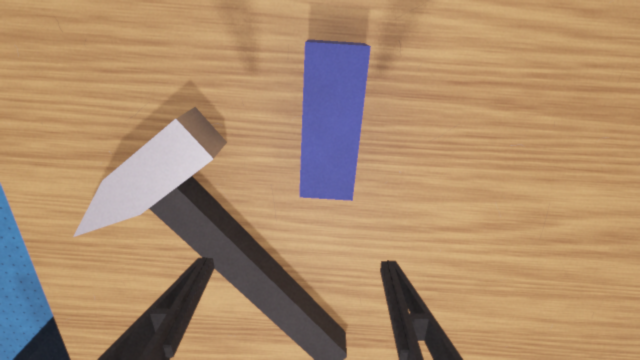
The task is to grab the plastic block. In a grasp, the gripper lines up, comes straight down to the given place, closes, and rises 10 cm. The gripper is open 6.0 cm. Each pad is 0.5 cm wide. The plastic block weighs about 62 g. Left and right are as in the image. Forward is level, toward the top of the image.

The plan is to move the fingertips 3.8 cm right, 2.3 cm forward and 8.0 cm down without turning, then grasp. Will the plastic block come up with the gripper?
No.

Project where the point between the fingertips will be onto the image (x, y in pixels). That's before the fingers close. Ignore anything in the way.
(376, 134)
